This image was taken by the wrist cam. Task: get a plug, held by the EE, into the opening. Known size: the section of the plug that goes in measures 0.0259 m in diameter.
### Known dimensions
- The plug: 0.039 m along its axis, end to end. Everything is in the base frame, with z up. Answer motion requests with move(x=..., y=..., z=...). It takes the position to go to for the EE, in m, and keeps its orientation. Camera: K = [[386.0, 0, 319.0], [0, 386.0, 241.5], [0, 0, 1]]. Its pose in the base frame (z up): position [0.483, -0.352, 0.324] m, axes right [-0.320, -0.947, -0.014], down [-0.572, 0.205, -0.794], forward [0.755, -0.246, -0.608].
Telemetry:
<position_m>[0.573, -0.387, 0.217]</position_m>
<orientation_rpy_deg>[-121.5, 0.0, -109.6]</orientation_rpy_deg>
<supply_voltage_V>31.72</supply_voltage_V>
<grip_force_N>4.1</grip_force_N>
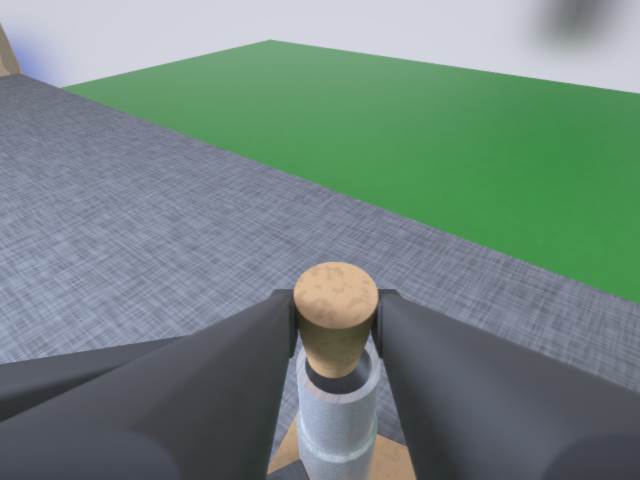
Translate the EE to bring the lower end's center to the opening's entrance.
move(x=0.569, y=-0.388, z=0.214)
